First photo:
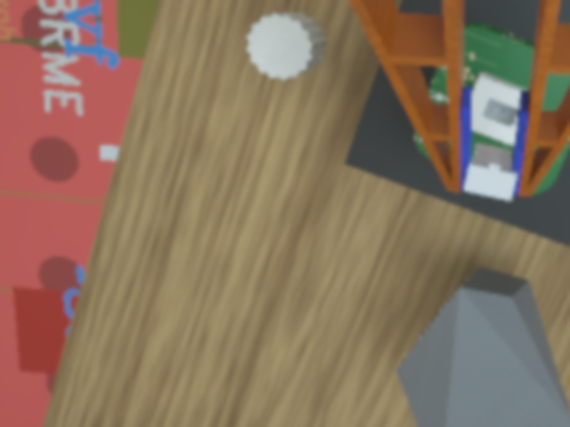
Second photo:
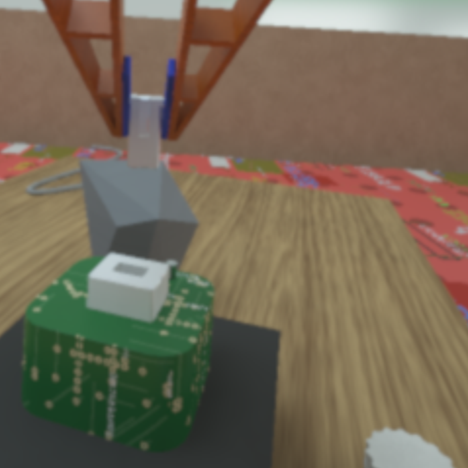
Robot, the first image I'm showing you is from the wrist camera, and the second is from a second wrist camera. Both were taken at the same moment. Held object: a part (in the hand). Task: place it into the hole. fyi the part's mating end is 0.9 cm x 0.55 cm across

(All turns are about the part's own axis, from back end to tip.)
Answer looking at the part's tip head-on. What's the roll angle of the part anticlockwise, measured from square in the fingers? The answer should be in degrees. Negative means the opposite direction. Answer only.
10

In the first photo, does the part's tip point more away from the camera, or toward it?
Away

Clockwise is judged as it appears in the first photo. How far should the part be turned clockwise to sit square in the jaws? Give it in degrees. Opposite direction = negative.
-10
